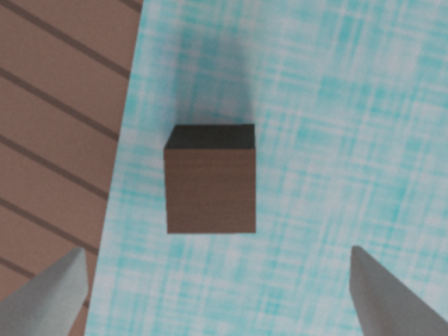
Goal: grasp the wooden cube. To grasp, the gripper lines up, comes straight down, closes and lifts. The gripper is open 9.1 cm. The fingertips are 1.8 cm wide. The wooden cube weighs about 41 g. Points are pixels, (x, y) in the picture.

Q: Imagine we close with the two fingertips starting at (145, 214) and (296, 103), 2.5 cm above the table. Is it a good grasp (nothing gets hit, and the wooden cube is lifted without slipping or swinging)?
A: Yes
